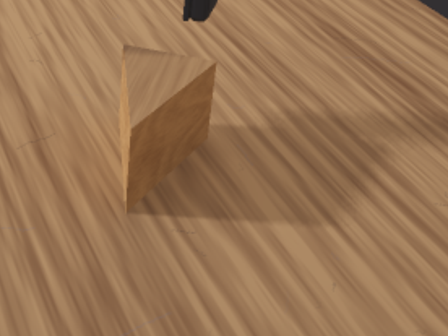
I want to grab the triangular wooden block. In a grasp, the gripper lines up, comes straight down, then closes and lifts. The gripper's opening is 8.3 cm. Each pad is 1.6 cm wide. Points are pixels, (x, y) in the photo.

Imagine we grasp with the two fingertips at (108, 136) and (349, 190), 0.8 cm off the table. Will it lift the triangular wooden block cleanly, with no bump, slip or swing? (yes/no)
yes
